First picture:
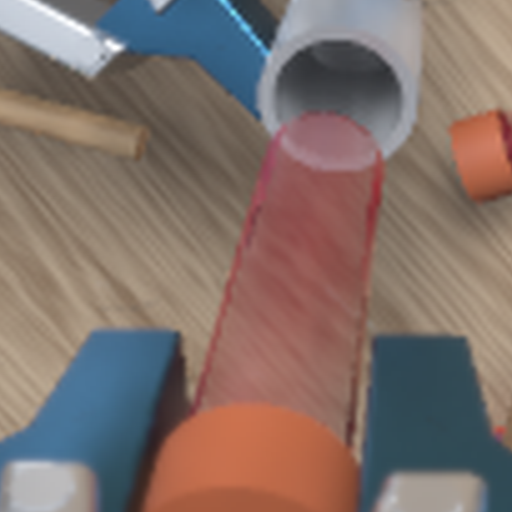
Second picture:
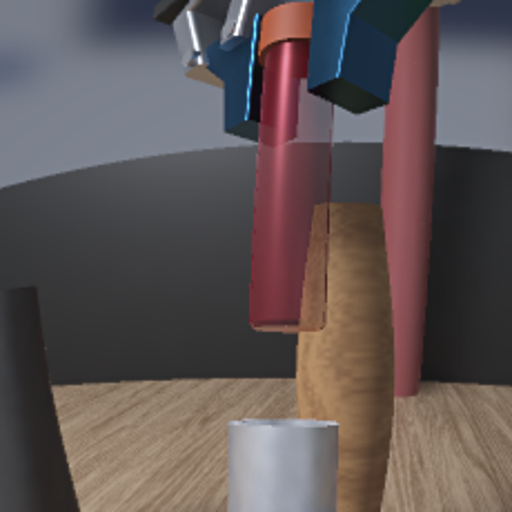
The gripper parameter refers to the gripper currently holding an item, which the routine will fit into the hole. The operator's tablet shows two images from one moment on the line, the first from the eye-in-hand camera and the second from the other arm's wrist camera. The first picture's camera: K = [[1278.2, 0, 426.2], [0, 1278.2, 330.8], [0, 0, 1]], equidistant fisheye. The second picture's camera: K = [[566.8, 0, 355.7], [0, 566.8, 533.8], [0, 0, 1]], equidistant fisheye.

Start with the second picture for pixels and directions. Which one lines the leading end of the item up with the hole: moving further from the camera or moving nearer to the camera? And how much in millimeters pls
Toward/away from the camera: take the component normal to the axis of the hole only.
0 mm
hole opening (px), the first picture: (337, 100)
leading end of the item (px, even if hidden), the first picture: (324, 163)
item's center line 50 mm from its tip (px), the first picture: (269, 438)
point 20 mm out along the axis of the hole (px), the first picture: (322, 171)
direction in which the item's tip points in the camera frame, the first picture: [0.02, -0.55, 0.83]
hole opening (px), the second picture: (283, 422)
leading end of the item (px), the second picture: (287, 329)
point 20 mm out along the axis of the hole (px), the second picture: (286, 311)
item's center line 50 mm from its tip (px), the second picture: (299, 84)
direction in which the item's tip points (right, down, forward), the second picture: [-0.03, 0.97, 0.26]
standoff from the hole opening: 17 mm
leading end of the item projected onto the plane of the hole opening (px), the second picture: (285, 422)
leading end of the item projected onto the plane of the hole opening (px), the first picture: (337, 104)

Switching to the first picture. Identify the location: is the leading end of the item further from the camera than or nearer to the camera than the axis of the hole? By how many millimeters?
further, 1 mm
